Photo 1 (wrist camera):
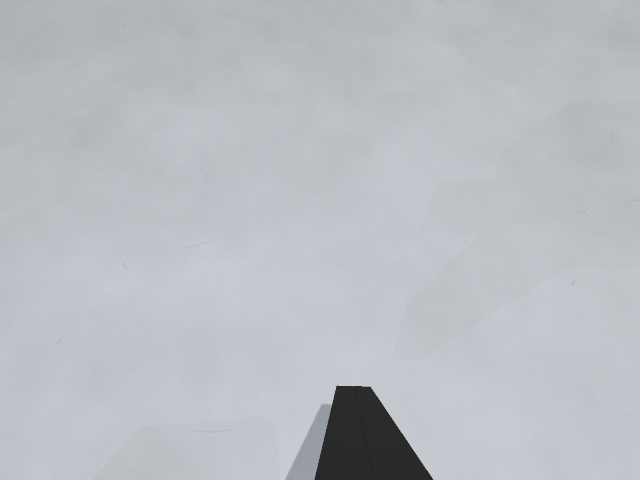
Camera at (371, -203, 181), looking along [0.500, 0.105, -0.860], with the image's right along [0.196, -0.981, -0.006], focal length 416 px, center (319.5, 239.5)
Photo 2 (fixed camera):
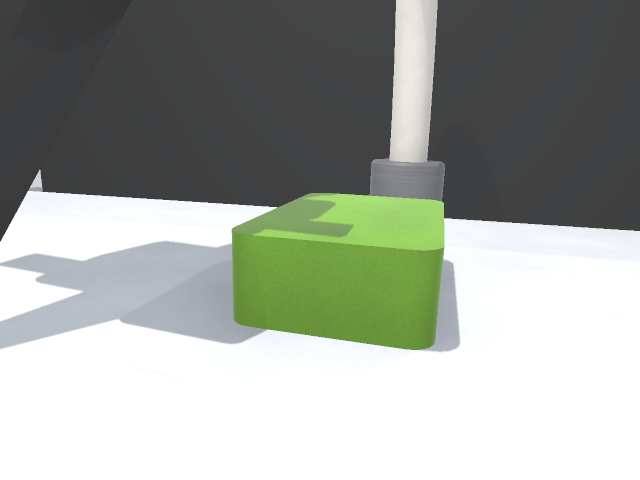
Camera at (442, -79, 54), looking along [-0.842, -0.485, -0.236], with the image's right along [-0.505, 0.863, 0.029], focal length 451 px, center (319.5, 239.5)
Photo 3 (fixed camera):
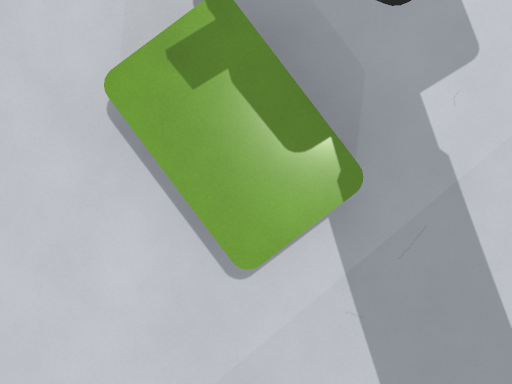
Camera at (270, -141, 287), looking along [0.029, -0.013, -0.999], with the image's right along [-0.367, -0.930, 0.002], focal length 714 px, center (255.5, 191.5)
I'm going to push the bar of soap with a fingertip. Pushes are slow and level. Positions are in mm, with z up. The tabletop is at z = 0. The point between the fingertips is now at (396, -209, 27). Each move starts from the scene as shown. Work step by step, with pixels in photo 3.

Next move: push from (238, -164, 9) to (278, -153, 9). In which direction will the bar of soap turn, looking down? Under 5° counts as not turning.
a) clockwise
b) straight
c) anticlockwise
Center of mass: (234, 134)
Path: (340, 270) to (275, 184)
Looking along the push, its line passes 1 mm right of the center of mass.
That leaves almost no lever to turn it.
Answer: b

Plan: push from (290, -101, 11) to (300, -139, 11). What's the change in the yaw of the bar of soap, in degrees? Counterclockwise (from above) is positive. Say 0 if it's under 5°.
Center of mass: (234, 134)
Path: (140, 206) to (221, 144)
The line of the push goes through the center of mass.
That leaves almost no lever to turn it.
Answer: 0

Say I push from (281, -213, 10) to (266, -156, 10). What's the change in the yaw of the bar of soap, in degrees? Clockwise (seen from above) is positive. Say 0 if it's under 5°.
Center of mass: (234, 134)
Path: (416, 119) to (294, 211)
Looking along the push, its line passes 38 mm left of the center of mass.
Pushing on the left turns it clockwise.
Answer: 28

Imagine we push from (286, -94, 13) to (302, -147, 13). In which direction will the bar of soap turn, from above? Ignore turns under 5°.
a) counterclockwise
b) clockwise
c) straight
Center of mass: (234, 134)
Path: (125, 220) to (237, 132)
The line of the push goes through the center of mass.
That leaves almost no lever to turn it.
Answer: c
